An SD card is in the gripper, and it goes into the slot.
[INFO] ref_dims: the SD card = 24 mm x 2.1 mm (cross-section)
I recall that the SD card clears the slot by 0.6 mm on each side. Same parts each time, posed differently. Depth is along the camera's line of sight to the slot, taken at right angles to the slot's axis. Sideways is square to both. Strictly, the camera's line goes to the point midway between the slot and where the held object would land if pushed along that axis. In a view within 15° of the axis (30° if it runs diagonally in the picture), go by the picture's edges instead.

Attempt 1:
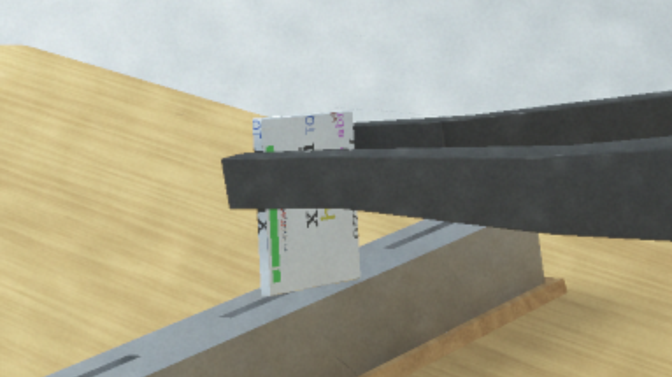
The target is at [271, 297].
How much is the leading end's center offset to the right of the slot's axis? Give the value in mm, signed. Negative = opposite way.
7.5
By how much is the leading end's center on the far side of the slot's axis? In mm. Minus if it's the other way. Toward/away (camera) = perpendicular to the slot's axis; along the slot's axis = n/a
-17.0
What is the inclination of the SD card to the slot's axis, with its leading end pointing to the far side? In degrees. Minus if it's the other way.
-6
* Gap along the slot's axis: 4.9 mm

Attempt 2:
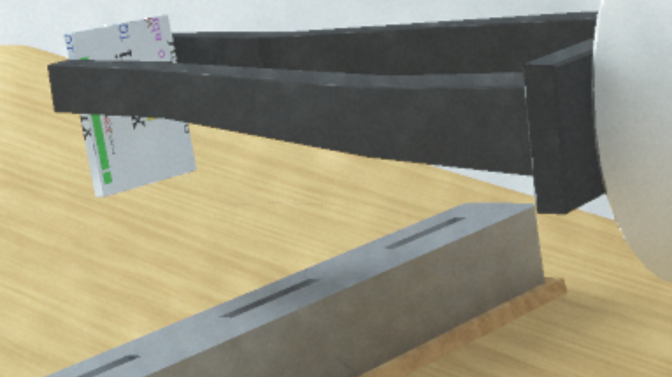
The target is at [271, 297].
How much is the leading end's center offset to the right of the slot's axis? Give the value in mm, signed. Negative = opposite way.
-18.9
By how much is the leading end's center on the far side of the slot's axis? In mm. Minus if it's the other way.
22.6
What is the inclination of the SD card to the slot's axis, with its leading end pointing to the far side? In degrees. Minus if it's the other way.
-3
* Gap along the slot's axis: 21.6 mm

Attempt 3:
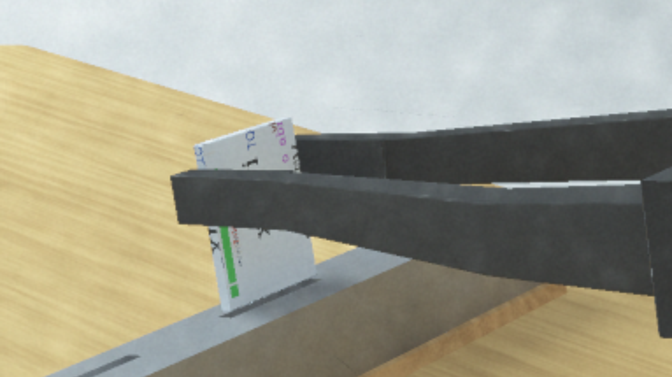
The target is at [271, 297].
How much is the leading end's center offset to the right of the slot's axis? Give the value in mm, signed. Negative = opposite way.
0.0
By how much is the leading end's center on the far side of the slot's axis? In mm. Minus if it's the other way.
0.0
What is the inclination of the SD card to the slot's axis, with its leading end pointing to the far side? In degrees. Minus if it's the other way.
0
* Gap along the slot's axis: 1.0 mm

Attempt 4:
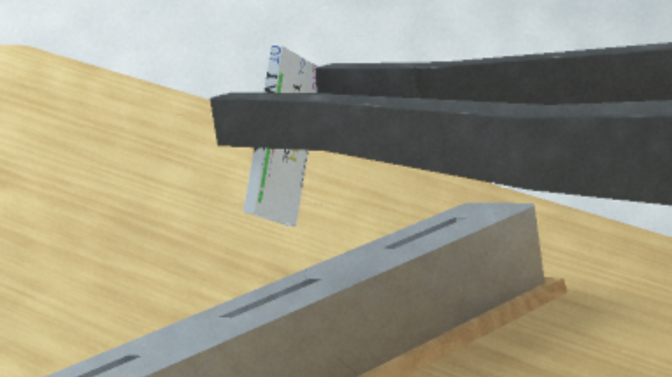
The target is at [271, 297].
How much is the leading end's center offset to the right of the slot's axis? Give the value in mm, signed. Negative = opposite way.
2.1
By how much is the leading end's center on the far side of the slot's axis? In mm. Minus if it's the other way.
0.2
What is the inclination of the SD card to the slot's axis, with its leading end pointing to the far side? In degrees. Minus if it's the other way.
-15
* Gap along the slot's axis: 15.1 mm

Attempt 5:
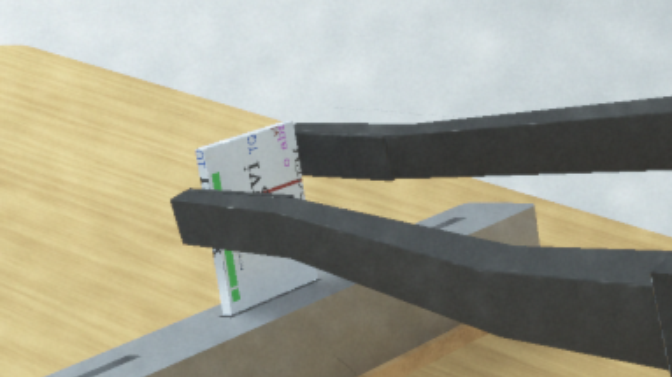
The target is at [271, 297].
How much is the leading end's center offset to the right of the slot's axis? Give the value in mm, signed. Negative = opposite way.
0.1
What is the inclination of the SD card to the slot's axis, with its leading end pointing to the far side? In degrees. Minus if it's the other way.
0
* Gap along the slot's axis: 0.2 mm

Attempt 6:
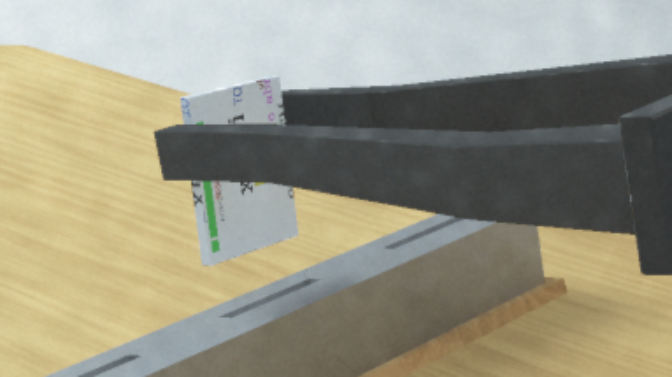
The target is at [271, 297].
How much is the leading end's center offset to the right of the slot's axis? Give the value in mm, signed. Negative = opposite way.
-2.2
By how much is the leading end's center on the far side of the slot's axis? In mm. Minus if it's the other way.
2.1
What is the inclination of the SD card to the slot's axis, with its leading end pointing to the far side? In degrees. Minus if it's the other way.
0
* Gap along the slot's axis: 9.4 mm

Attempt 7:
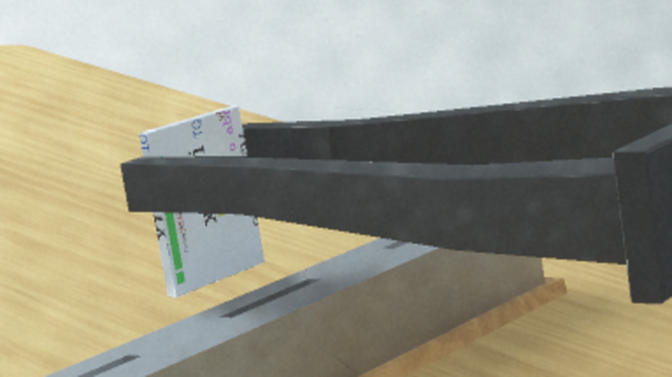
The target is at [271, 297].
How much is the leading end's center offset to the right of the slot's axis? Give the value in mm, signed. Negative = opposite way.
-9.2
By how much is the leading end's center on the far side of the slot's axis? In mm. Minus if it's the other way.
8.8
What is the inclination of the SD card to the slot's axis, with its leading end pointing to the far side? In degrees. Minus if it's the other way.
0
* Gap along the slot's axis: 3.2 mm
